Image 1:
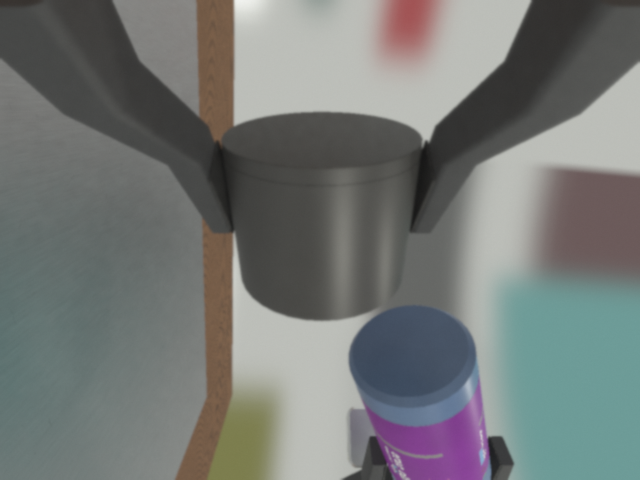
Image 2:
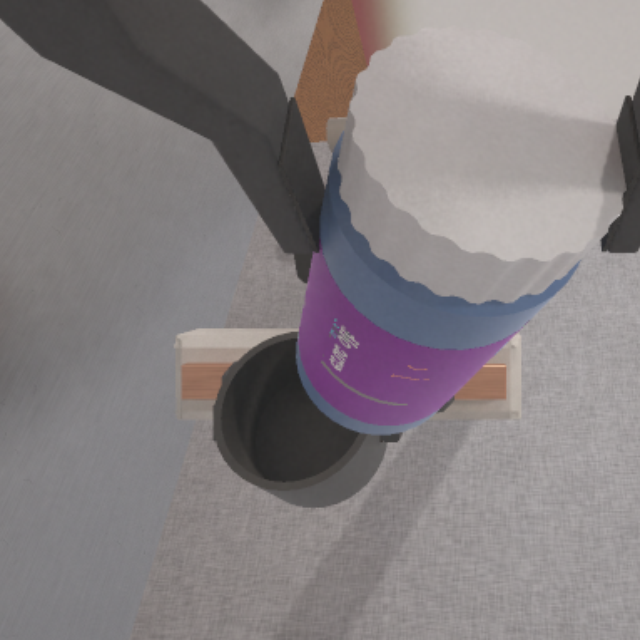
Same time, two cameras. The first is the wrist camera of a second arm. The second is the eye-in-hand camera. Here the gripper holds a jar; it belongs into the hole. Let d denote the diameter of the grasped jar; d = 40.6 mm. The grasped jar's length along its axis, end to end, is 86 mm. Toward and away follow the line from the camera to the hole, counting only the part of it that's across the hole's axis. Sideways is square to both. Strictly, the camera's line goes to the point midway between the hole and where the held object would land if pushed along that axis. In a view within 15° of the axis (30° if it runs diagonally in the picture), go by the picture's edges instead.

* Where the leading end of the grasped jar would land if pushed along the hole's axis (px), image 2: (390, 388)
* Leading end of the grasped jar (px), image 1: (407, 345)
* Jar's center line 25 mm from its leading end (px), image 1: (420, 392)
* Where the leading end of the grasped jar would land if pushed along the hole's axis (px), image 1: (420, 274)
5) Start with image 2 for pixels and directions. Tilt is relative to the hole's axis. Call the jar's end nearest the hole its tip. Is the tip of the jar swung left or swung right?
It's swung left.
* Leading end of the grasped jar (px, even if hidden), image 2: (378, 355)
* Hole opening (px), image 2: (294, 405)
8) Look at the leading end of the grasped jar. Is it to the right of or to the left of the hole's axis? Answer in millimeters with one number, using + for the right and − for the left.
25.6
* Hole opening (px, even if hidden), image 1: (321, 263)
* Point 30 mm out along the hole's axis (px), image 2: (264, 372)
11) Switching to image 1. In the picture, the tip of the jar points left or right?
left
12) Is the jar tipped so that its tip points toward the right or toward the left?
Its tip points toward the left.
